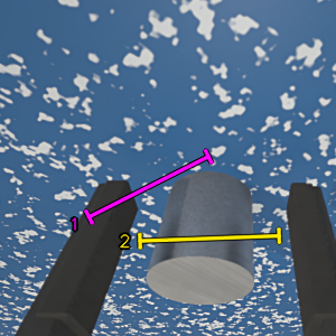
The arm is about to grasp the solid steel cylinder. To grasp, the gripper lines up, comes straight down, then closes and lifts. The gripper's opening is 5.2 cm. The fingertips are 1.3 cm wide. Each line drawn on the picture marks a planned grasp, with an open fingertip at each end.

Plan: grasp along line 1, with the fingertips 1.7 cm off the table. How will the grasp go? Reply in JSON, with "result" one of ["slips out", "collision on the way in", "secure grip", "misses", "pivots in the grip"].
{"result": "misses"}
